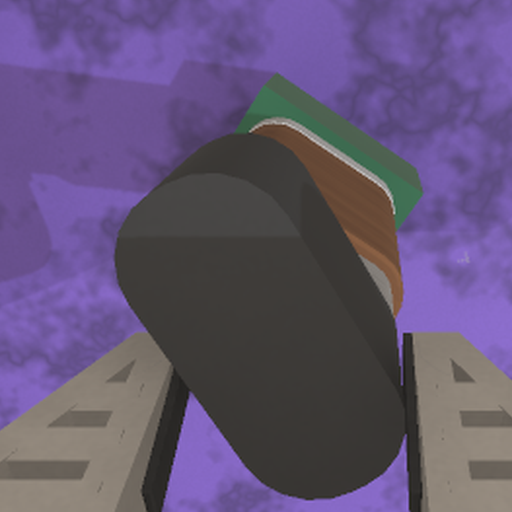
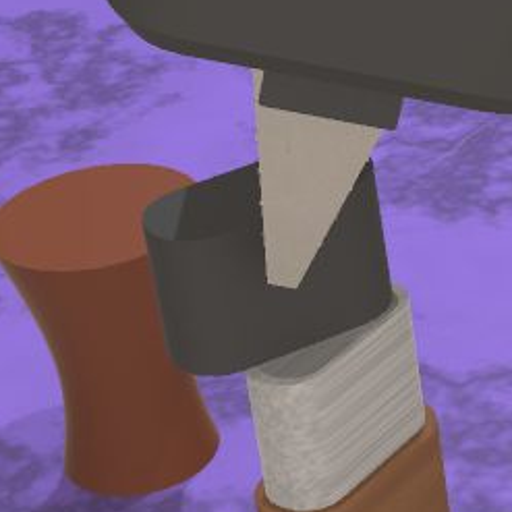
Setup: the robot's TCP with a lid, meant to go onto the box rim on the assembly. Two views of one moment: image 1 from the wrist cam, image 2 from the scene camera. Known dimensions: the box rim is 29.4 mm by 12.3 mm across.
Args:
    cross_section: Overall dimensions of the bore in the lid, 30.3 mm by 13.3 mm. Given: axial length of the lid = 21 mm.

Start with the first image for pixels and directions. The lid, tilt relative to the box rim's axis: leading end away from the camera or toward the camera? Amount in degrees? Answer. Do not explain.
away, 0.6°

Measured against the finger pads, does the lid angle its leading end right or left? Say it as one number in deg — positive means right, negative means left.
-0.2

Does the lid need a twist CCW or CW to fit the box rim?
It needs a 25.9° twist CCW.

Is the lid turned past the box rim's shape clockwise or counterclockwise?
clockwise

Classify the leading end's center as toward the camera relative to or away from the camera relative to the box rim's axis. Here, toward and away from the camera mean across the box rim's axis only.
toward

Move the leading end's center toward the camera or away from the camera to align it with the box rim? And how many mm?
away, 6.4 mm

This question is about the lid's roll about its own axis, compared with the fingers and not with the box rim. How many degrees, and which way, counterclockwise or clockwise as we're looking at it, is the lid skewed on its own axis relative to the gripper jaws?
29.8 degrees counterclockwise

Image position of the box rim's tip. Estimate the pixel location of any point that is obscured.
(283, 320)

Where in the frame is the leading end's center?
(287, 271)

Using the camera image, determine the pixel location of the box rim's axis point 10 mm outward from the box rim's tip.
(274, 356)

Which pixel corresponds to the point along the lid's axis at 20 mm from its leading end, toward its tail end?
(267, 342)

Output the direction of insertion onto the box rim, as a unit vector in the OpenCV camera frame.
[0.00, -0.36, 0.93]

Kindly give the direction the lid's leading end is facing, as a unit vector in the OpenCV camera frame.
[0.00, -0.35, 0.94]

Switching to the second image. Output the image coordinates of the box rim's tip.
(327, 330)

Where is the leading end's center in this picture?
(281, 324)

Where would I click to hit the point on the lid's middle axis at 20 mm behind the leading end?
(259, 199)

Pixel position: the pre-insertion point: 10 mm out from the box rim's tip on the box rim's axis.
(318, 268)

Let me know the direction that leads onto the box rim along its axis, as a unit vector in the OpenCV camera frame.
[0.12, 0.90, 0.42]

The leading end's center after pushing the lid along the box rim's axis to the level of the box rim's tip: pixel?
(282, 331)

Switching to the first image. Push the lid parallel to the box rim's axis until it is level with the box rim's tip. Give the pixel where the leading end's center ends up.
(288, 268)

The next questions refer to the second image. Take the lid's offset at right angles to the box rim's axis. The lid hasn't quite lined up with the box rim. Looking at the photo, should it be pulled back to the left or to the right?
It should be pulled back to the right.

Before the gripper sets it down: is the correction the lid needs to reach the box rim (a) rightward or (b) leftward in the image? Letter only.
a
